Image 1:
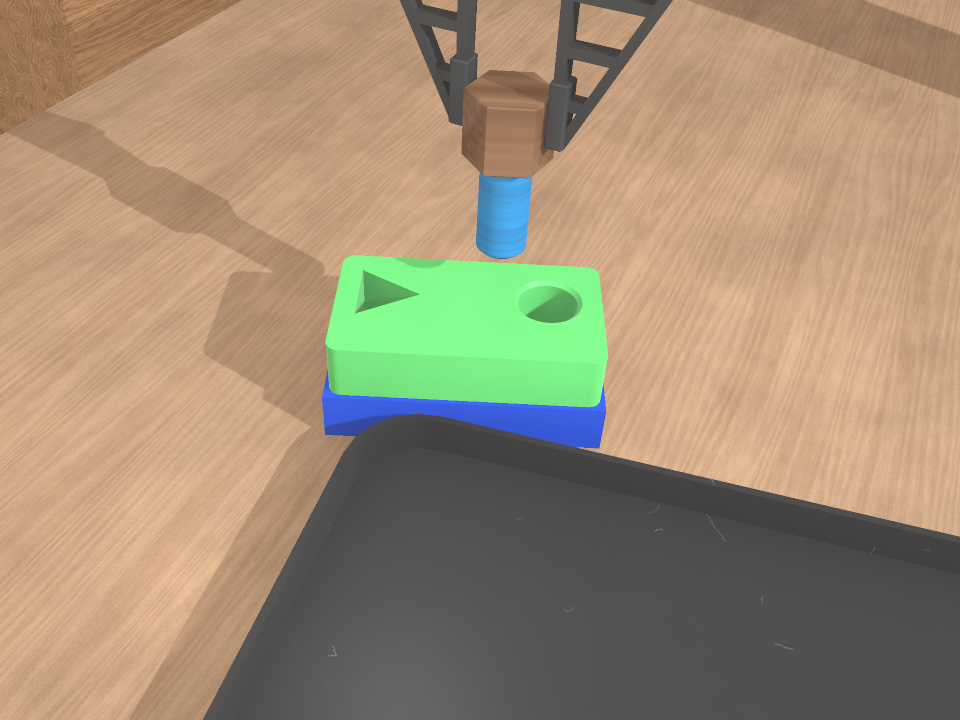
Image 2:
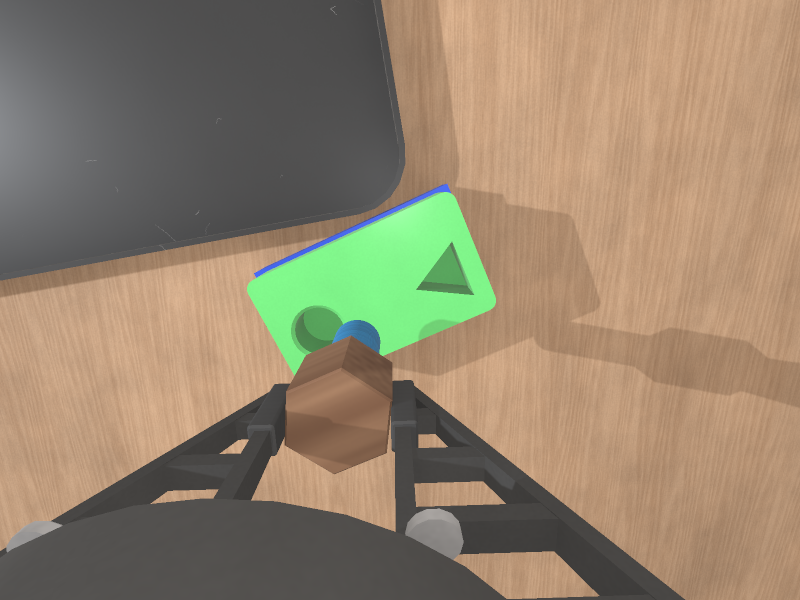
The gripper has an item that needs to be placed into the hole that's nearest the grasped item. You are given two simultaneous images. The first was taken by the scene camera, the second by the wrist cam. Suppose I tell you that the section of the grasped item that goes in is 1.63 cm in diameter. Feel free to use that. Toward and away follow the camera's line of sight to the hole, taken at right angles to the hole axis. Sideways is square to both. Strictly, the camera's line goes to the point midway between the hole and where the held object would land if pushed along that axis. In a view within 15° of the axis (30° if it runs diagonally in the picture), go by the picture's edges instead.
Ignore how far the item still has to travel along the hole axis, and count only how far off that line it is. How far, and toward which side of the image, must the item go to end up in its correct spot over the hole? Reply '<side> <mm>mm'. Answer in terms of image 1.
right 17.3mm
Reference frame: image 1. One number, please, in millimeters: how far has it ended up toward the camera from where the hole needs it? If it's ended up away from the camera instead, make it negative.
-3.1 mm
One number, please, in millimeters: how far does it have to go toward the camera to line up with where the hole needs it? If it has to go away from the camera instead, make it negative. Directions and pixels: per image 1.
+3.1 mm
